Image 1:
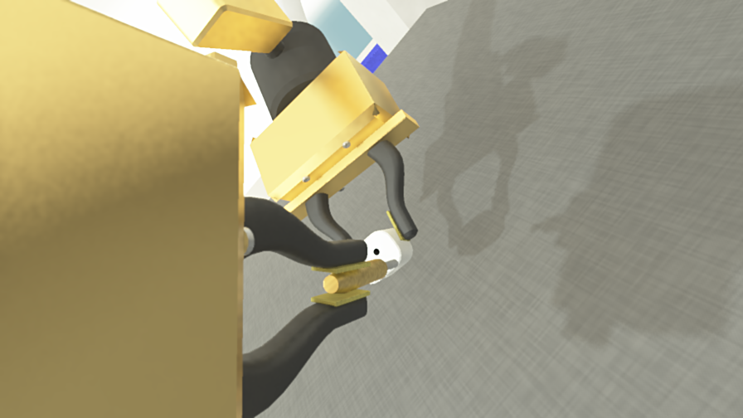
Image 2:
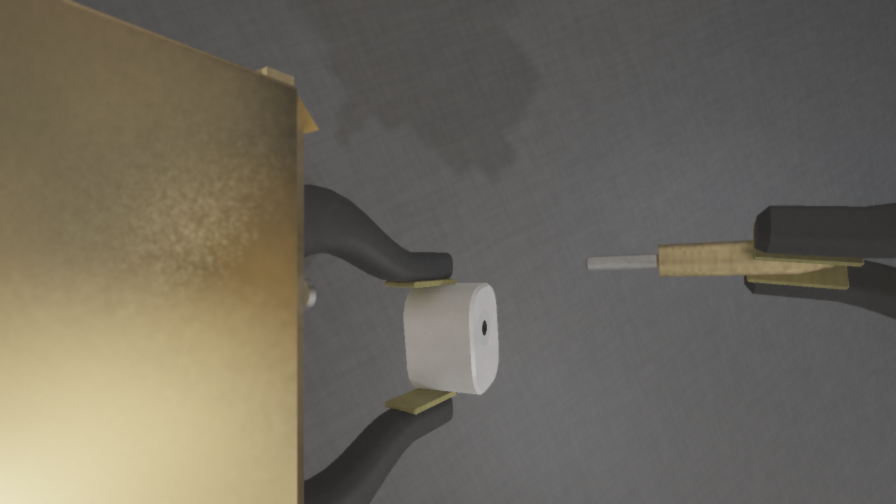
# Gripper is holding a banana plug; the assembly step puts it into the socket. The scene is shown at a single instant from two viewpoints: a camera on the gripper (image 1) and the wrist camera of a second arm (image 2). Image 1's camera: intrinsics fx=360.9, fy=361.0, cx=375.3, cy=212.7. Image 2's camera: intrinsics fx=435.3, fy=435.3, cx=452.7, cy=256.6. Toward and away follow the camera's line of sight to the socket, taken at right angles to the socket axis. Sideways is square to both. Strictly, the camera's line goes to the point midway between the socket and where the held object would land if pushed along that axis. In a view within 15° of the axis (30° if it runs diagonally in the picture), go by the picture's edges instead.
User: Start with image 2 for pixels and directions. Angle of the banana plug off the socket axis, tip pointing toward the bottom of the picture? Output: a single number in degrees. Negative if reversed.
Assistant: 1.0
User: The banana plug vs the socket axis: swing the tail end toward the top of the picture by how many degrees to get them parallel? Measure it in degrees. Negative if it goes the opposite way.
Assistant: -1.0
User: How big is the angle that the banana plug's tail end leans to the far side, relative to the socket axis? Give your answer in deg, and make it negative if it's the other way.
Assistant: -1.8
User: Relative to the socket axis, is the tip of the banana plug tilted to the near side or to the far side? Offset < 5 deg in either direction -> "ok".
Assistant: ok
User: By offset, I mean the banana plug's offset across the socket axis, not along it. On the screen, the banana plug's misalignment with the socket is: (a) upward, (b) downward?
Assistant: (a) upward
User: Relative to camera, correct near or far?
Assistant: Near
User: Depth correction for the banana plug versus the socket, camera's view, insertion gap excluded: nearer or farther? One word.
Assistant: nearer
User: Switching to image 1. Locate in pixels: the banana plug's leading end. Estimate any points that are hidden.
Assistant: (394,263)
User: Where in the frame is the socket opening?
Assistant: (376,251)
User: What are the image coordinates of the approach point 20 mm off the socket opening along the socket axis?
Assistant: (359,257)
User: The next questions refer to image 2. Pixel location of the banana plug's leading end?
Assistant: (586,263)
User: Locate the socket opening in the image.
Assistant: (484,327)
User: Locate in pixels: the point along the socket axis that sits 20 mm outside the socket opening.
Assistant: (559,331)
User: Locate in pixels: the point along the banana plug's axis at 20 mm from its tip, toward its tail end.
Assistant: (667,260)
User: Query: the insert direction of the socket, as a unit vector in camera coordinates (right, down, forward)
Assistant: [-0.92, 0.02, 0.38]
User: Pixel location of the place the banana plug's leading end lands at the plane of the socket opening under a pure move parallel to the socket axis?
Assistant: (495,264)
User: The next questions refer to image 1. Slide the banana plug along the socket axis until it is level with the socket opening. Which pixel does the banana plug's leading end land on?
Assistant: (413,255)
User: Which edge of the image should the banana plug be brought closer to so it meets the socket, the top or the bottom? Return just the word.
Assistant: top
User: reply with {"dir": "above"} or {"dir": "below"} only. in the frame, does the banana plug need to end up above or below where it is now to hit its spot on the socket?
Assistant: {"dir": "above"}
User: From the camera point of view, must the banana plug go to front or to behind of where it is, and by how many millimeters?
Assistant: To behind, 19 mm
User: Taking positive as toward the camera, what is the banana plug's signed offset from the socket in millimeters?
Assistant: +19 mm
